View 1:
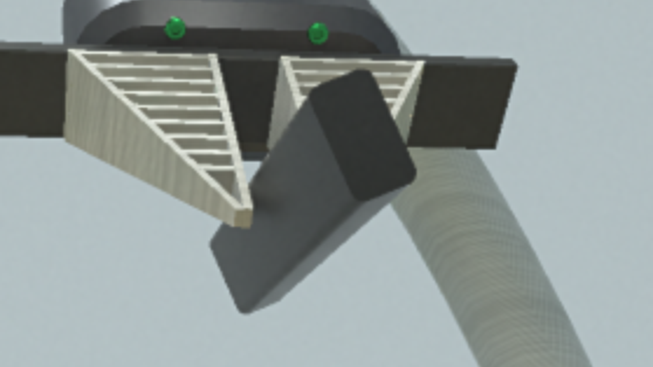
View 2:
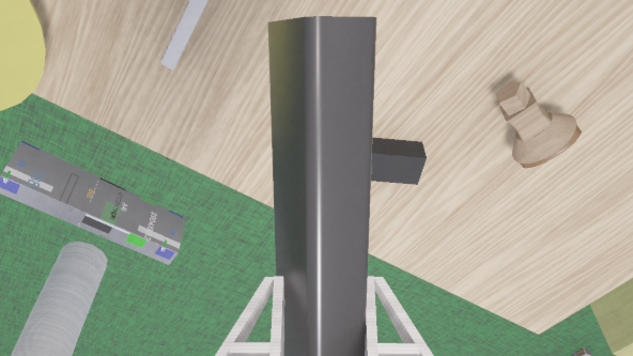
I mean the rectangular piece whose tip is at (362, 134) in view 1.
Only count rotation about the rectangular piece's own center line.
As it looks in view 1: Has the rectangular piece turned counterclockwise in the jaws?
yes

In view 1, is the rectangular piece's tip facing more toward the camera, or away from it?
toward

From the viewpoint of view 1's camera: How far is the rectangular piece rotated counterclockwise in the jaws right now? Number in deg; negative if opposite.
23
